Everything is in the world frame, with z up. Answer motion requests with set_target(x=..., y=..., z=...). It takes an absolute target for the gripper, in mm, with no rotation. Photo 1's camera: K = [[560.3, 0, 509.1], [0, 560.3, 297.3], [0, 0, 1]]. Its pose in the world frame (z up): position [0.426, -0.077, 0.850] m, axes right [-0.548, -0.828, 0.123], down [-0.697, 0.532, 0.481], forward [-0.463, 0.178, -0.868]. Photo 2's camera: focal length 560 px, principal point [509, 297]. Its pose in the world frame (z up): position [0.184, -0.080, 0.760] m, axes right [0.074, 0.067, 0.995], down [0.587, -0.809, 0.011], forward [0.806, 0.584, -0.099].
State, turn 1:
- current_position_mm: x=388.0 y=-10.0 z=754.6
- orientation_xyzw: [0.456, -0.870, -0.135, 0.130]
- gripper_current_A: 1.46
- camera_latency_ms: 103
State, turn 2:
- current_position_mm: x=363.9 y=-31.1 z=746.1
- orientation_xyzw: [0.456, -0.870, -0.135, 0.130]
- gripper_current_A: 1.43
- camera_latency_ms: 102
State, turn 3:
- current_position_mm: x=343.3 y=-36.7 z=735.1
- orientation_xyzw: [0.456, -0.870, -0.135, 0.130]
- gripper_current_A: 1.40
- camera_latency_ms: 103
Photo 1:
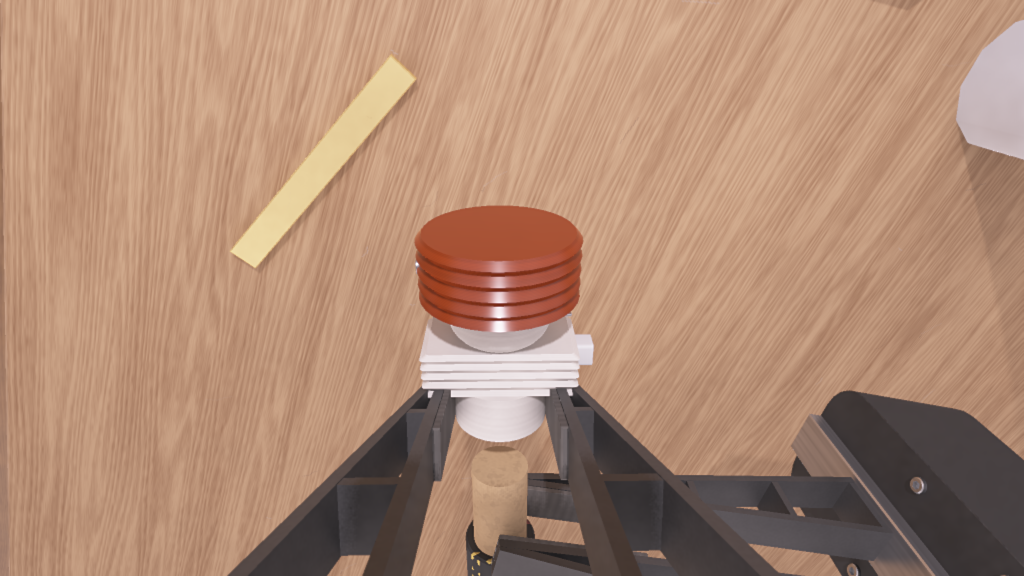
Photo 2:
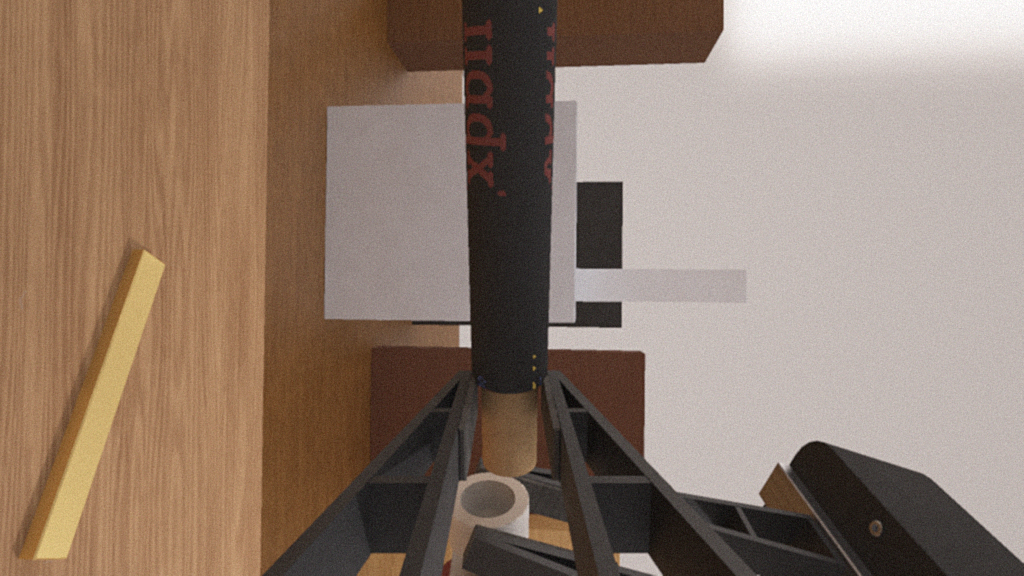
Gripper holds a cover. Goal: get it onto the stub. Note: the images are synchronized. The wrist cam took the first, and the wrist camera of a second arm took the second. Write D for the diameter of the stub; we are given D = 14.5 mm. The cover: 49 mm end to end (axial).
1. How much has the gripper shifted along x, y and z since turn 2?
x=-20.6 y=-5.6 z=-11.0
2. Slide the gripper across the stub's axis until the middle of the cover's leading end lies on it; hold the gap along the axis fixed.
set_target(x=343.9, y=-36.0, z=741.0)
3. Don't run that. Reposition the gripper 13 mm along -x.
set_target(x=330.3, y=-36.7, z=735.1)
